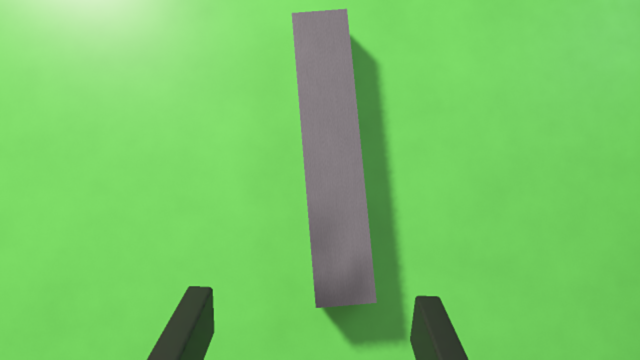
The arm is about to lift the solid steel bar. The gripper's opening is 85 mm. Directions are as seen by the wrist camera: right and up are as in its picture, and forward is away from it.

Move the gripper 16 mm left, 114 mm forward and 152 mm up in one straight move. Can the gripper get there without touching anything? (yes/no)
yes

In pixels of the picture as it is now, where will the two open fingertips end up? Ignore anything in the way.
[233, 43] and [354, 48]
